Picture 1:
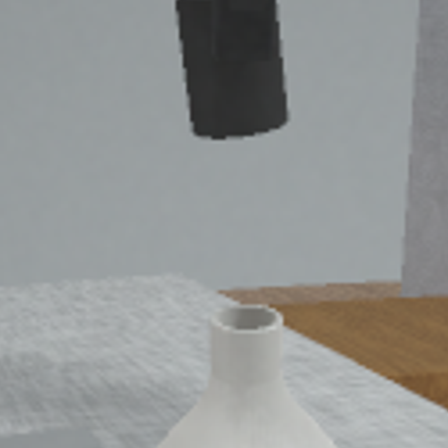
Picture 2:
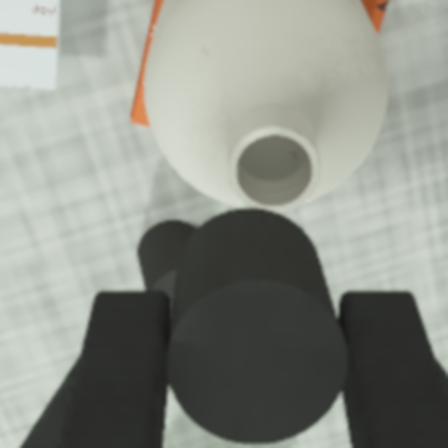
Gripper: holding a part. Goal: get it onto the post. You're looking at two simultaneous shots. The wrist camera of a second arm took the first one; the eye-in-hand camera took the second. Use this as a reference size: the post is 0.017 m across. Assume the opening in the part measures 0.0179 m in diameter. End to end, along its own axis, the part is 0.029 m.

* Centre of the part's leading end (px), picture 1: (240, 126)
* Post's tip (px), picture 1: (246, 317)
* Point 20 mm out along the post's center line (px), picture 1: (247, 236)
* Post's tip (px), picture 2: (274, 171)
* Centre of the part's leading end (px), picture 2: (249, 277)
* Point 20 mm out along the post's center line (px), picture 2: (278, 215)
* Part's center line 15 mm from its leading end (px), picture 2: (252, 317)
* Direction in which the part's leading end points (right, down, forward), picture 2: [-0.01, -0.36, 0.93]
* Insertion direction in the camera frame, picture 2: [0.00, -0.48, 0.88]
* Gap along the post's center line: 47.0 mm
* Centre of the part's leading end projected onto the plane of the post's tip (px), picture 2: (244, 157)
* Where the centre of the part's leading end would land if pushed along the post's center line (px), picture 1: (238, 327)
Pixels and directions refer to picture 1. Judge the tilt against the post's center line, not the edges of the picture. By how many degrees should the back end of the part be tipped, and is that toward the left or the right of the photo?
8°, toward the right.
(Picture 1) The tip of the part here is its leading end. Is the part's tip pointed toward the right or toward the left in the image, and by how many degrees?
Toward the right, 8°
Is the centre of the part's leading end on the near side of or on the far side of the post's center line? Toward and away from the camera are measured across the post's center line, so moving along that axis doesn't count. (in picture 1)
Near side
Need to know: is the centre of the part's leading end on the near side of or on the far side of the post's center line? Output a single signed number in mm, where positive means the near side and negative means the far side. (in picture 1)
5.7
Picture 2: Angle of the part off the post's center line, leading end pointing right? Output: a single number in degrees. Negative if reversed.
-1
